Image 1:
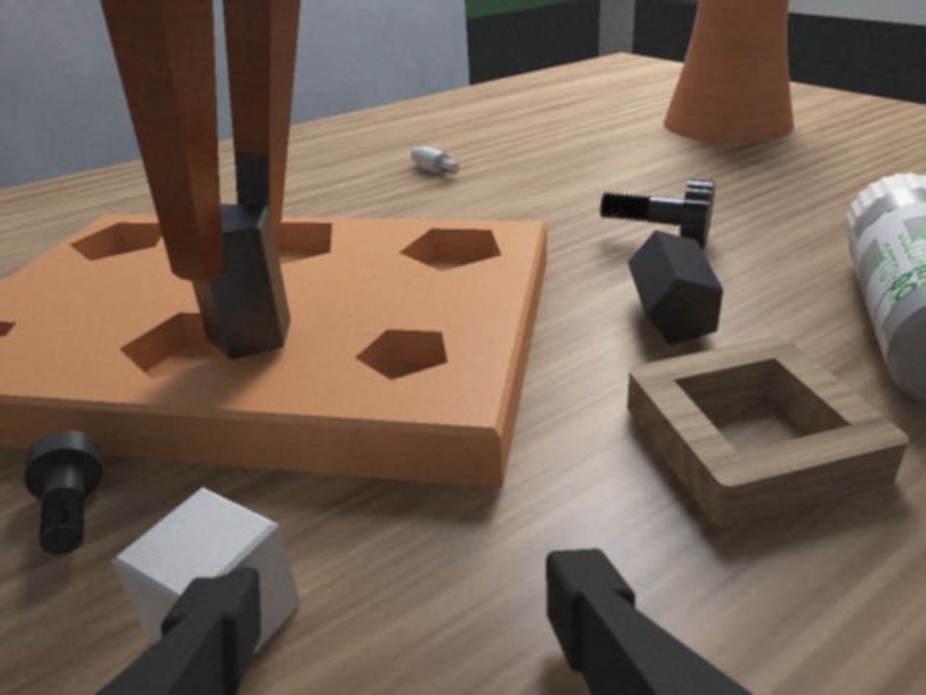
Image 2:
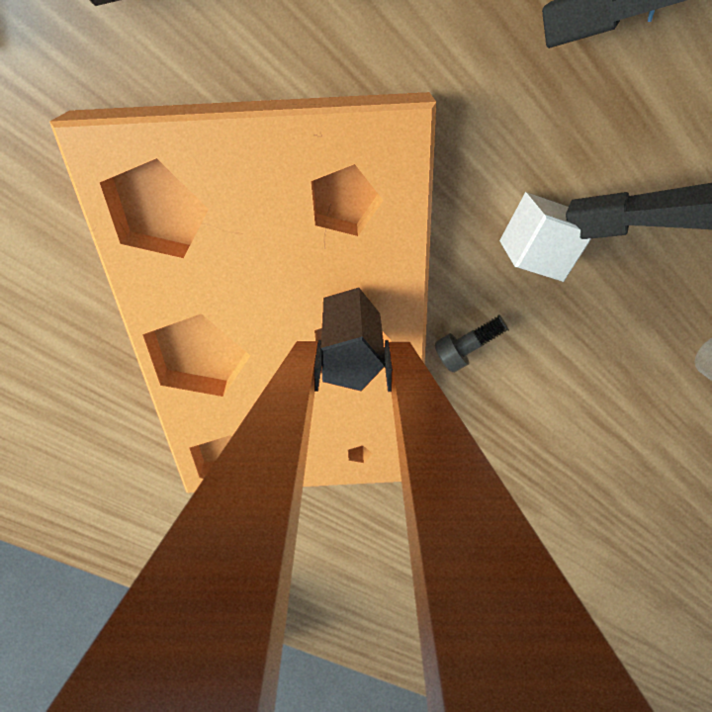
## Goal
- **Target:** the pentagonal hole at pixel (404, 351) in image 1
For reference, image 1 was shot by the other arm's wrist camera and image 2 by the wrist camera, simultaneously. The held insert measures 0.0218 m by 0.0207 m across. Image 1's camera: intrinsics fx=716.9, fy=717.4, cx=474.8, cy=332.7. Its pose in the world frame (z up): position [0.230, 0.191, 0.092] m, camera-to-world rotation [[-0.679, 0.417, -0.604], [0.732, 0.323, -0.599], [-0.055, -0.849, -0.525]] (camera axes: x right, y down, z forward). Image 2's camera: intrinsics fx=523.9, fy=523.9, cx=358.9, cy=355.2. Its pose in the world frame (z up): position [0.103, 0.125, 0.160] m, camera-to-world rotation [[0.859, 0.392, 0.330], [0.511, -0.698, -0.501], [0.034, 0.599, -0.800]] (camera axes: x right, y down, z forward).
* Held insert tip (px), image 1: (252, 337)
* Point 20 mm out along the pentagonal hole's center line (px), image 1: (395, 280)
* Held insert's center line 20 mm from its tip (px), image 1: (236, 268)
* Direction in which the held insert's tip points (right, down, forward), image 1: [0.03, 0.85, 0.53]
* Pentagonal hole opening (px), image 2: (344, 202)
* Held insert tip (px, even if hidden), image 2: (349, 312)
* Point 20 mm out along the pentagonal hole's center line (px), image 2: (345, 227)
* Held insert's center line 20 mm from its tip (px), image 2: (350, 343)
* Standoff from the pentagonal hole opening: 1.6 mm
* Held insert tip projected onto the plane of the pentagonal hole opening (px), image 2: (348, 310)
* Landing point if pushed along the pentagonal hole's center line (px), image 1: (253, 342)
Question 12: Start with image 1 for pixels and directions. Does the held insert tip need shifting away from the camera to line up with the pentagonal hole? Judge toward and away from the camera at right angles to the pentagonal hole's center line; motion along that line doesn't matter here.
No
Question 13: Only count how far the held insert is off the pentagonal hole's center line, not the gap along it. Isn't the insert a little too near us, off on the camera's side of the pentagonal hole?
No
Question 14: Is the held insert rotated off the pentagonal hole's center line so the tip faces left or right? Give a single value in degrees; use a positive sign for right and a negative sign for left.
-1
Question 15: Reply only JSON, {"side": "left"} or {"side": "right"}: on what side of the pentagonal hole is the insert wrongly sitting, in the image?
{"side": "left"}
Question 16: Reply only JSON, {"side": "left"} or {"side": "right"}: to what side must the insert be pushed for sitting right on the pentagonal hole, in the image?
{"side": "right"}
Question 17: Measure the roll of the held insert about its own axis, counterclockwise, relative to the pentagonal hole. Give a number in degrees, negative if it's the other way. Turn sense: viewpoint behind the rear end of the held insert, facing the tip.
-3
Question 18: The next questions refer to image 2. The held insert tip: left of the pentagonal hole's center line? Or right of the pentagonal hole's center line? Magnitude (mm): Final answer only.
0.3 mm right
